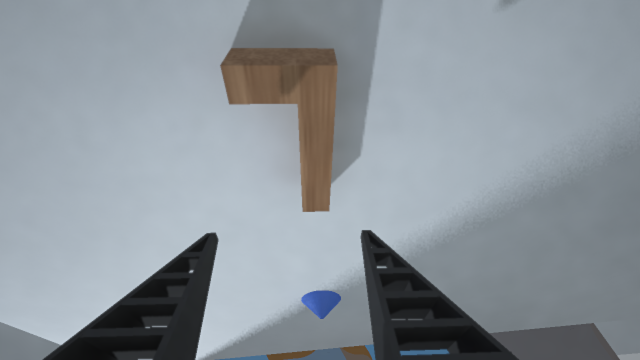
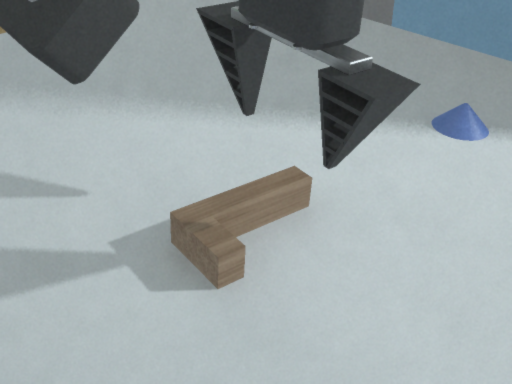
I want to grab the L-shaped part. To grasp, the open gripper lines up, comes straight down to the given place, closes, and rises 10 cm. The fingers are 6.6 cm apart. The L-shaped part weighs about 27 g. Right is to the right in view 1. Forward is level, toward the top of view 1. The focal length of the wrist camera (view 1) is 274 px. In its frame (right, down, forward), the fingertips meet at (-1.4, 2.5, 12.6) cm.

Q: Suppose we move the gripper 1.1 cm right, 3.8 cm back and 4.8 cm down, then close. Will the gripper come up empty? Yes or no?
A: Yes
